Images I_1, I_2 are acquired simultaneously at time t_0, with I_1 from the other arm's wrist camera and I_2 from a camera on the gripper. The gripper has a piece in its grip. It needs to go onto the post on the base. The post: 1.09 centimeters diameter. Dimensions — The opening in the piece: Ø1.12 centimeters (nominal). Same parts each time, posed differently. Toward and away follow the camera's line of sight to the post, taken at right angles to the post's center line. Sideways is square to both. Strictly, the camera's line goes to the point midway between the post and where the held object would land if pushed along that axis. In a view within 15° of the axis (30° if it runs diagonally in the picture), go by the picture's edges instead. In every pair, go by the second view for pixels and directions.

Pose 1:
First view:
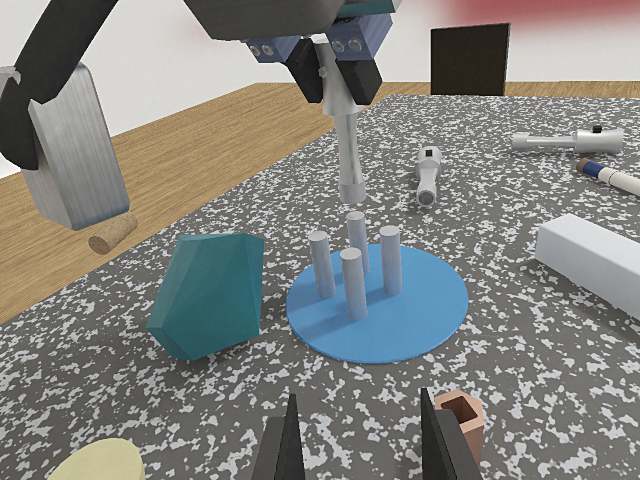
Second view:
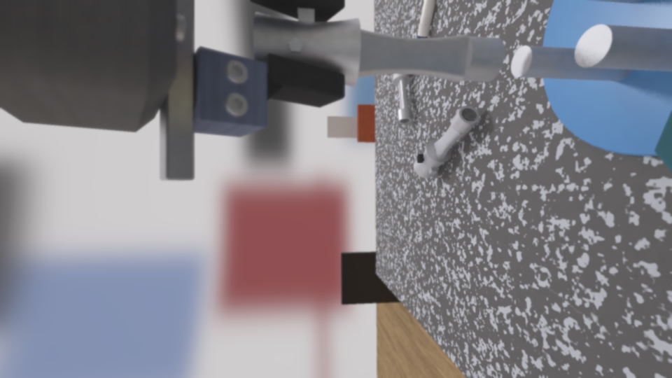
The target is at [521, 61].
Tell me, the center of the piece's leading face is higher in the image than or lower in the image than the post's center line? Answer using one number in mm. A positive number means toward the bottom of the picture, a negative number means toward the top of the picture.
0.0
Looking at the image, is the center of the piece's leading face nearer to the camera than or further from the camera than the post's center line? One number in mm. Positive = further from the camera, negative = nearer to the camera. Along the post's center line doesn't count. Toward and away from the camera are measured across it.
0.0
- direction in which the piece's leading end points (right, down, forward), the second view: [0.99, 0.00, 0.10]
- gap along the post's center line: 11.4 mm

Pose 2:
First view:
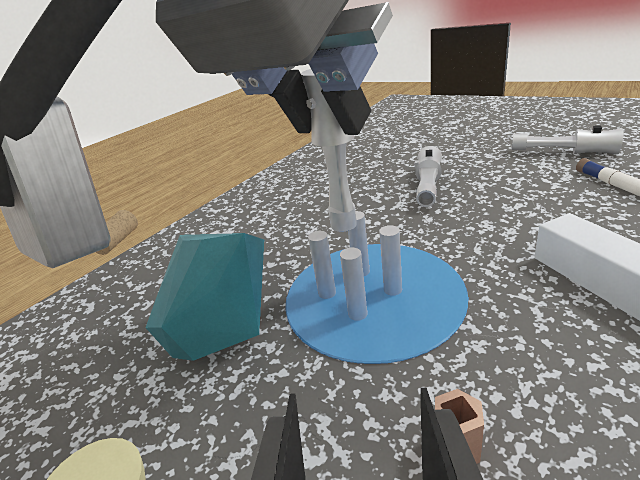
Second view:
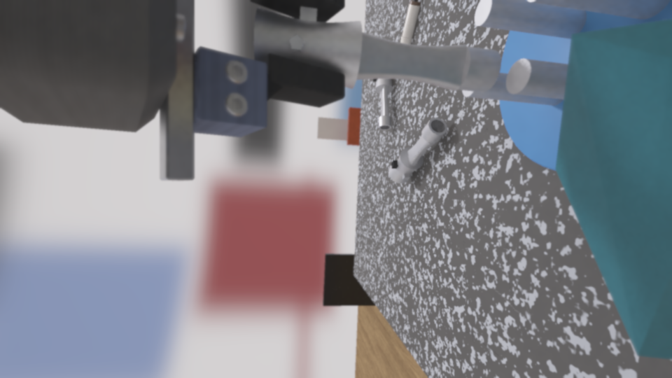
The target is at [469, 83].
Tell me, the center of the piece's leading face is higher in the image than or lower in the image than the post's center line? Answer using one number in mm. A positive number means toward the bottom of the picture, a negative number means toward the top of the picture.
-5.0
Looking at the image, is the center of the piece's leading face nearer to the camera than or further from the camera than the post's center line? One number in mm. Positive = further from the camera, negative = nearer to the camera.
-11.4
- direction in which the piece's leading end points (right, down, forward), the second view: [0.99, 0.05, 0.14]
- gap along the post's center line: 0.2 mm
